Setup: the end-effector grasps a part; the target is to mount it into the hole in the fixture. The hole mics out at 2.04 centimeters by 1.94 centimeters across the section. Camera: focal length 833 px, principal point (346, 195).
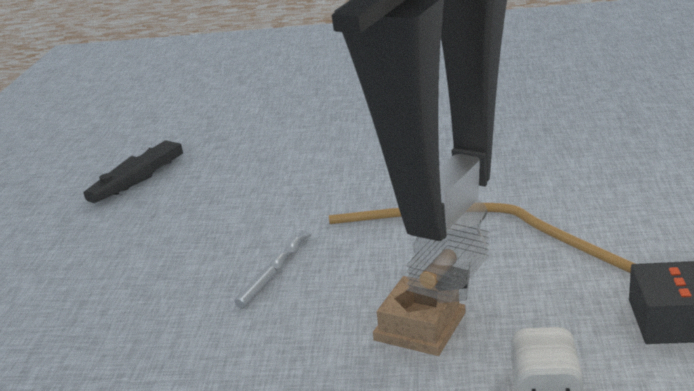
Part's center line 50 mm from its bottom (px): (449, 190)

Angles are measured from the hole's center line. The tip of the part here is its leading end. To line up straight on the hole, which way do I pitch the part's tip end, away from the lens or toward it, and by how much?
Away from the lens, 3°

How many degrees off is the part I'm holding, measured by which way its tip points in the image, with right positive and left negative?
-3°
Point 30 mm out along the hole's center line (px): (413, 241)

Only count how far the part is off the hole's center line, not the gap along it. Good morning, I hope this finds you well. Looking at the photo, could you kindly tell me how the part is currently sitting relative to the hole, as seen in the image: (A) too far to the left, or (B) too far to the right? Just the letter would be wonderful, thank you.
B

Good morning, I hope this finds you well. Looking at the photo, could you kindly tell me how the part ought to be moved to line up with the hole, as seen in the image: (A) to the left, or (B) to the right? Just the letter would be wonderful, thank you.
A
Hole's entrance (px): (417, 298)
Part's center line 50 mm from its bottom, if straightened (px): (443, 193)

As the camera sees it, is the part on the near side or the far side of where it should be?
the near side
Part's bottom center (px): (448, 291)
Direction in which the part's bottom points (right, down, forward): [0.05, 0.90, 0.44]
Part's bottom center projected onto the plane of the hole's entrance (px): (449, 298)
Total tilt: 4°
